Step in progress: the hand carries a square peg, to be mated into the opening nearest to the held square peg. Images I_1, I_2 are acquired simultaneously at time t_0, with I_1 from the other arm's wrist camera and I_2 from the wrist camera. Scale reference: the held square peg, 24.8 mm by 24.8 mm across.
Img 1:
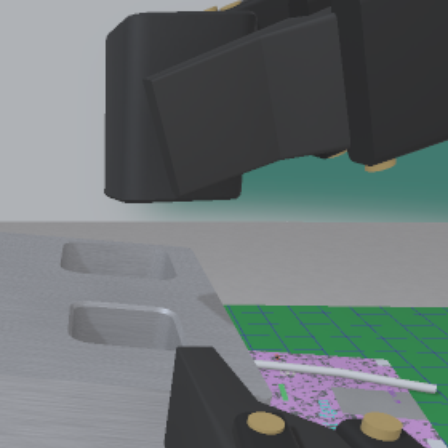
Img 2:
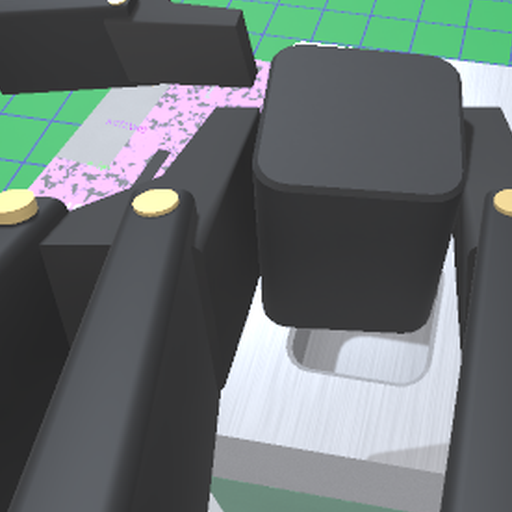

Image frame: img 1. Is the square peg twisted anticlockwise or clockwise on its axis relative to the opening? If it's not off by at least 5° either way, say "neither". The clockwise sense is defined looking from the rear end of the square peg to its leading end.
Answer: anticlockwise
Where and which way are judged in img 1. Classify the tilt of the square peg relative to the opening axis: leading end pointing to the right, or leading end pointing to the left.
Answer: right
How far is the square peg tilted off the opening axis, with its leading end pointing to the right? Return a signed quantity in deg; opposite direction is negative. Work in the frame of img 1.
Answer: 7
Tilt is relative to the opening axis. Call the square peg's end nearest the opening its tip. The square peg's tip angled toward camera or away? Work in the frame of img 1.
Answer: toward
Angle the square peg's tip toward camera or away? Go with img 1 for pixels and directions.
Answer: away
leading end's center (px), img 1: (168, 197)
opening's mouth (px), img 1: (125, 323)
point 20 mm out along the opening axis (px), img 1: (137, 240)
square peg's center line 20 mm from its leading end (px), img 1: (173, 95)
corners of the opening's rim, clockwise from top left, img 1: (74, 301), (172, 309), (185, 350), (71, 339)
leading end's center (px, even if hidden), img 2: (350, 259)
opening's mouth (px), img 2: (367, 309)
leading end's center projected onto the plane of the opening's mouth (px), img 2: (362, 336)
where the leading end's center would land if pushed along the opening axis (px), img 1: (147, 325)
